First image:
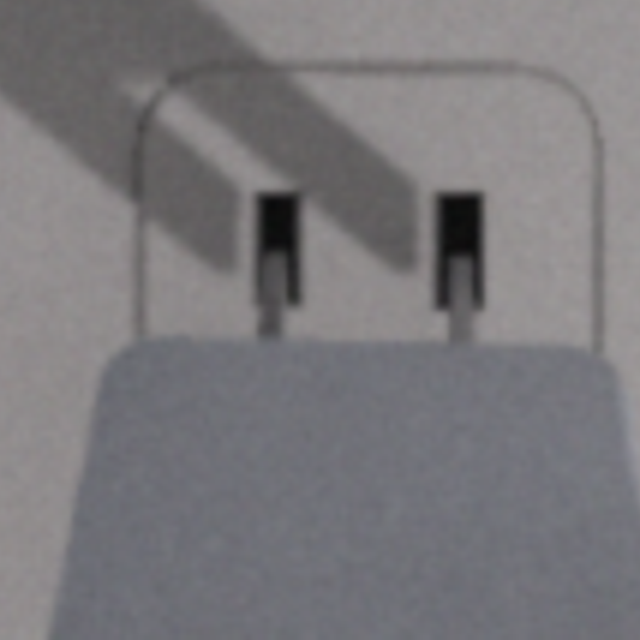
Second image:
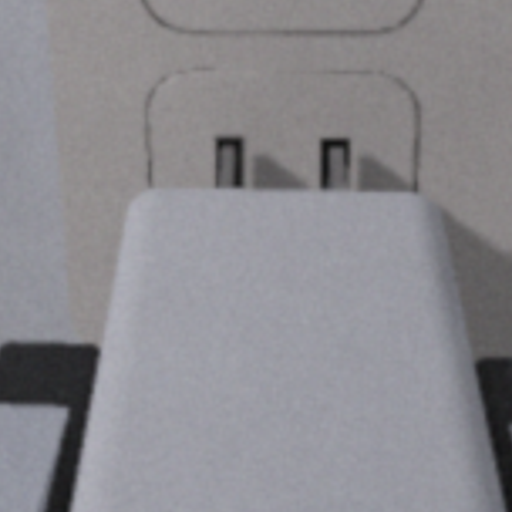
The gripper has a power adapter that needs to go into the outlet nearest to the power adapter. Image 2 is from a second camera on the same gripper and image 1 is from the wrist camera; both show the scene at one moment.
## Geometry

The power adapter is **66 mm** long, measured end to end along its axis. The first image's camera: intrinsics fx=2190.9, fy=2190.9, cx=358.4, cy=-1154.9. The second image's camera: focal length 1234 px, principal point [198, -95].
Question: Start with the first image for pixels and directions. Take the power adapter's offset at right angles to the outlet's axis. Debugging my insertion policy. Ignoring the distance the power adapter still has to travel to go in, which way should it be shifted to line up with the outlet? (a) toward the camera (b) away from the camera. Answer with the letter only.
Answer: a
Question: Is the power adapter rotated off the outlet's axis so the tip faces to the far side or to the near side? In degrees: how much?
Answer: Far side, 1°
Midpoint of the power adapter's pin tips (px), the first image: [368, 297]
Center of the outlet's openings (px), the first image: [368, 250]
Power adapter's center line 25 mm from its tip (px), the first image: [361, 581]
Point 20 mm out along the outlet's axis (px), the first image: [367, 461]
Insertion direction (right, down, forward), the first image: [0.01, 0.00, 1.00]
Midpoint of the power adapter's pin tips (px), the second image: [281, 167]
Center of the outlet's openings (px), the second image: [282, 167]
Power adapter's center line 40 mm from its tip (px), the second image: [284, 419]
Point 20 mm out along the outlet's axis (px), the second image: [280, 269]
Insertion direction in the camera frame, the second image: [0.07, -0.35, 0.94]
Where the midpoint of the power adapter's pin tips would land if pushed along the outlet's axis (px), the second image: [282, 156]
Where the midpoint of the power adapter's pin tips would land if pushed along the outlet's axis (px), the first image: [368, 272]
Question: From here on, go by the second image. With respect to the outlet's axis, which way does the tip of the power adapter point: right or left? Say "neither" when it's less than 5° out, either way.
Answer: neither
